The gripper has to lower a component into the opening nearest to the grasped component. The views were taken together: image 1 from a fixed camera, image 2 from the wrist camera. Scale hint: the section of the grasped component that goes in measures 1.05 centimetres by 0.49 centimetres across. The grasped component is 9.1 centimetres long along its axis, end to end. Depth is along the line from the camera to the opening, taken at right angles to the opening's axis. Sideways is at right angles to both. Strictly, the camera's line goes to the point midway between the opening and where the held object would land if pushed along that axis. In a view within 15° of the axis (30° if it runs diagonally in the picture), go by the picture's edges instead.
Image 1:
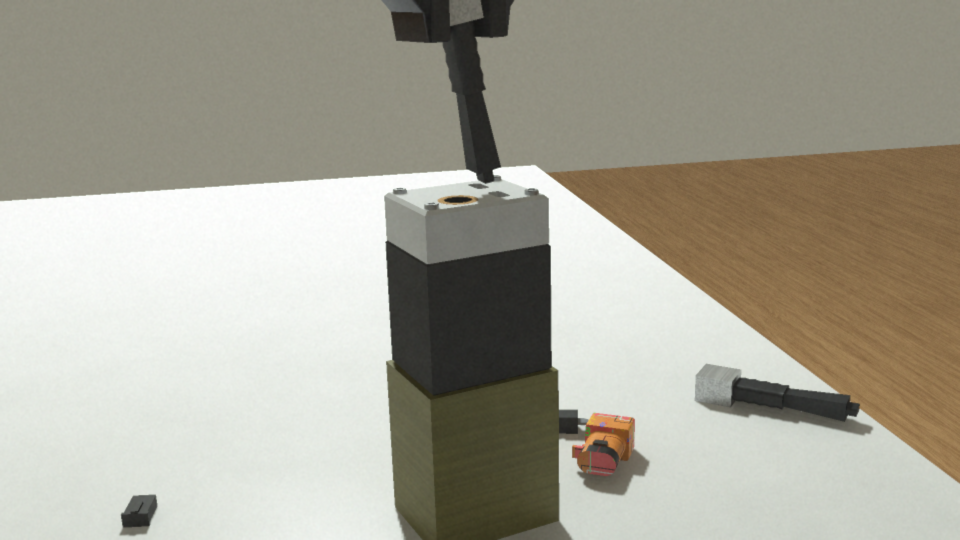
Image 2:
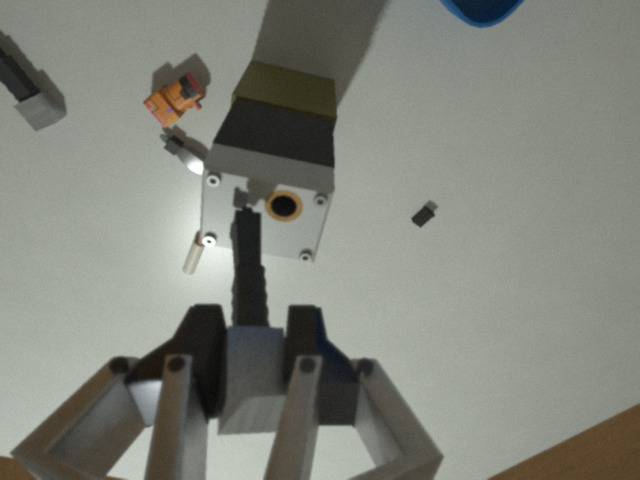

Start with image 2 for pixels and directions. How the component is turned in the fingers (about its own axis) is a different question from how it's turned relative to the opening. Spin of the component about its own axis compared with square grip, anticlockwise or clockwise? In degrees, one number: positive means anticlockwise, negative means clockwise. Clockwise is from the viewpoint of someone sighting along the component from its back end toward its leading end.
-16

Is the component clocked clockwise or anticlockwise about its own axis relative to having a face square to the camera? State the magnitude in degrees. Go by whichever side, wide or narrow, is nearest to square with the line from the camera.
clockwise, 11 deg

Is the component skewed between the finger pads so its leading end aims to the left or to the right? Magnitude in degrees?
left, 10 deg

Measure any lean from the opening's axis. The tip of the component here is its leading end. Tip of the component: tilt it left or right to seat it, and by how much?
Right by 10°

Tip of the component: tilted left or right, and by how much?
Left by 10°

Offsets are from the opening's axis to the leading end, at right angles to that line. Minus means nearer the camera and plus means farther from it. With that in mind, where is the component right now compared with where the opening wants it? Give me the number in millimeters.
+4.2 mm

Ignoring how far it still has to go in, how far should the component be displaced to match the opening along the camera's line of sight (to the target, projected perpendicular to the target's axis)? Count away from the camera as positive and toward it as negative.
-4.2 mm
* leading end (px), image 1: (485, 180)
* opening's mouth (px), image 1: (498, 194)
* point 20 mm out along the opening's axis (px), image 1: (497, 148)
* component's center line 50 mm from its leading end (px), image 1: (464, 67)
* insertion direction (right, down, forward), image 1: [0.03, 0.95, 0.30]
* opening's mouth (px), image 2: (240, 198)
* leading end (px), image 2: (245, 215)
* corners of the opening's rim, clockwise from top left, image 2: (234, 185), (249, 188), (246, 210), (232, 207)
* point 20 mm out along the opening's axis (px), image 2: (232, 224)
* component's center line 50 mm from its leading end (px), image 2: (248, 299)
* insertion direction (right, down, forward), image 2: [0.00, -0.61, 0.79]
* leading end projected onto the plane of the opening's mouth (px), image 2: (247, 208)
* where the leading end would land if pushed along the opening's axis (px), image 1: (486, 193)
